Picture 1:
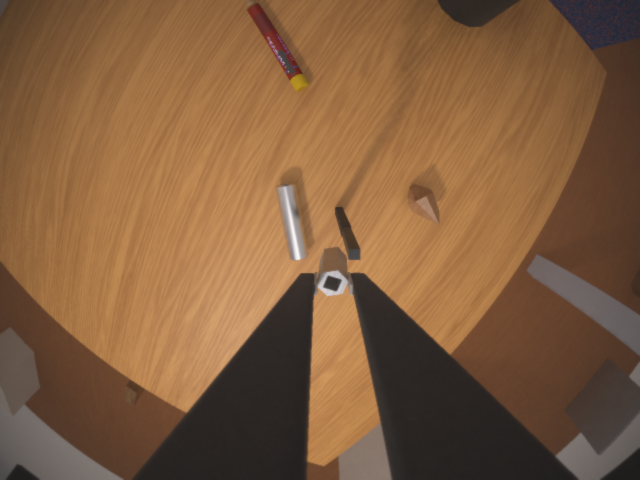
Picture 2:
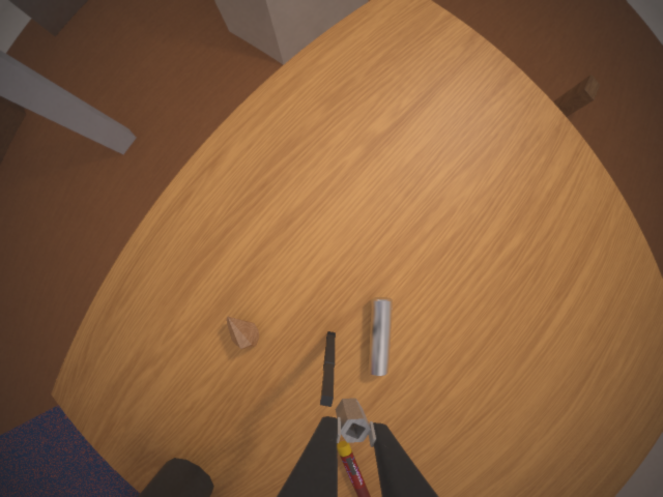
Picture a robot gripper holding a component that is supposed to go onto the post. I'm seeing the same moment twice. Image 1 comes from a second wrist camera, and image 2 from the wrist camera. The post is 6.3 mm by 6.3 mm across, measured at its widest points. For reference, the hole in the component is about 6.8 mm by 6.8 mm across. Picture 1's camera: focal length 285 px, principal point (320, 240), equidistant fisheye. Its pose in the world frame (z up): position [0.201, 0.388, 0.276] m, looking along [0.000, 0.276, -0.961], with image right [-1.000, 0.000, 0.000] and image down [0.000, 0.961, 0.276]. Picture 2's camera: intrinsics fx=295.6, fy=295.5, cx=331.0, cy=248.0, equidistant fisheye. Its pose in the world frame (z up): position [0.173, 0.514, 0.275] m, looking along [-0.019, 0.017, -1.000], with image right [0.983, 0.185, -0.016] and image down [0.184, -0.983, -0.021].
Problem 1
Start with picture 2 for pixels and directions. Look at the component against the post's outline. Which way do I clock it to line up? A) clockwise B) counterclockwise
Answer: B
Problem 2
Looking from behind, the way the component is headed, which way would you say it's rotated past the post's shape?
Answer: Clockwise.
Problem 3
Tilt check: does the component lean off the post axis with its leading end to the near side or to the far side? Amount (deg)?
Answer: Far side, 6°
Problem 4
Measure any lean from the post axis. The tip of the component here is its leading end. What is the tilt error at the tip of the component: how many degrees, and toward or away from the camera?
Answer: 6° away from the camera
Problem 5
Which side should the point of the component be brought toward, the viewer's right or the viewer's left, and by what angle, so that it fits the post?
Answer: The viewer's right, 4°
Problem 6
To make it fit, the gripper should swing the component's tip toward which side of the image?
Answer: Right
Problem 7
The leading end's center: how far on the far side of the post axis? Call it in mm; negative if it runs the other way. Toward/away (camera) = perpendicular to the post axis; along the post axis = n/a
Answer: +2
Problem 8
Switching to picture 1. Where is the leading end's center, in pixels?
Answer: (333, 257)
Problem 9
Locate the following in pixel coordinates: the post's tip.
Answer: (354, 254)
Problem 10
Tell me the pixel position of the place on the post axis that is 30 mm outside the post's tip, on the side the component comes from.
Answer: (362, 276)
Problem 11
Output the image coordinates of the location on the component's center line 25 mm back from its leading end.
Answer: (332, 283)
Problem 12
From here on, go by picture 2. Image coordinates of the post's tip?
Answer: (326, 401)
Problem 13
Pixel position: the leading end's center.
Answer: (348, 408)
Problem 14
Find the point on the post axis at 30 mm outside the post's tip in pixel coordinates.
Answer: (324, 432)
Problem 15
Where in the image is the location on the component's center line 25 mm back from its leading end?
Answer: (355, 430)
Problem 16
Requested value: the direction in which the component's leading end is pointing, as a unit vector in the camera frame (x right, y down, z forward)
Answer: [-0.06, 0.12, 0.99]
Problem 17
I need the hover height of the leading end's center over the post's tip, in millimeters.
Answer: 5 mm
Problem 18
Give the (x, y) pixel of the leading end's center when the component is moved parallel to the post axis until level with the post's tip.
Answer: (348, 404)
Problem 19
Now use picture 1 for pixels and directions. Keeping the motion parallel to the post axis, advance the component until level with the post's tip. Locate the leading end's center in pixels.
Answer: (332, 254)
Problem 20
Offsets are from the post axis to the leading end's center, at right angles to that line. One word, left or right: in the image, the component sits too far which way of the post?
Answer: left
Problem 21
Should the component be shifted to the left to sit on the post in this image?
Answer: No
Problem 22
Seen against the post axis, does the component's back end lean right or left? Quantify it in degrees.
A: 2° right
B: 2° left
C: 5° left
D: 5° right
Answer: C
